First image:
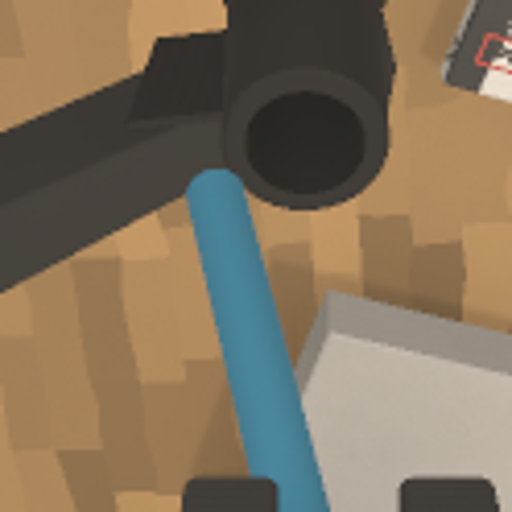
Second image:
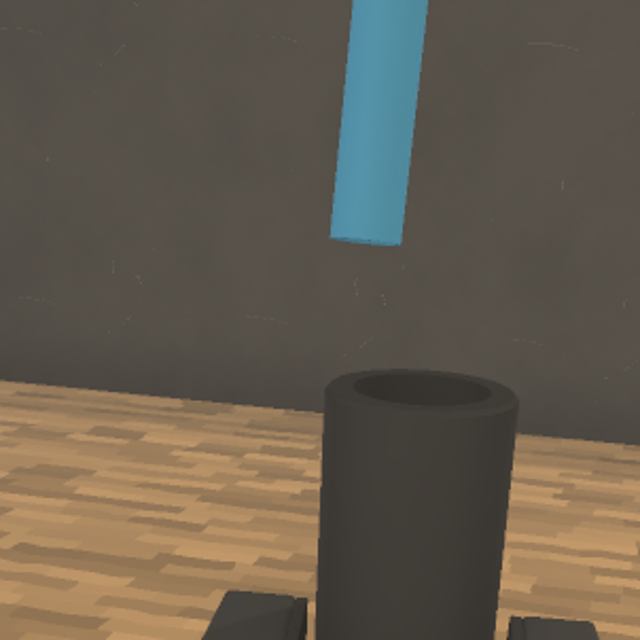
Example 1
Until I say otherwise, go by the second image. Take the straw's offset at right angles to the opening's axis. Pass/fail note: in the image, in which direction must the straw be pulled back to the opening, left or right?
Right

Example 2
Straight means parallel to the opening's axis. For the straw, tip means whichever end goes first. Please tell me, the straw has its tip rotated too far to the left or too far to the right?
Too far to the left.

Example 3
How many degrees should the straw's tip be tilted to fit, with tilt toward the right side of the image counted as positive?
3°

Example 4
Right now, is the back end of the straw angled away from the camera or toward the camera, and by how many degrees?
Away from the camera, 10 degrees

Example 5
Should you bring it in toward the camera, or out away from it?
Out away from it

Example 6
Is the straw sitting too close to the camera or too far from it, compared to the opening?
Too close

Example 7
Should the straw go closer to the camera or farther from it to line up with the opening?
Farther
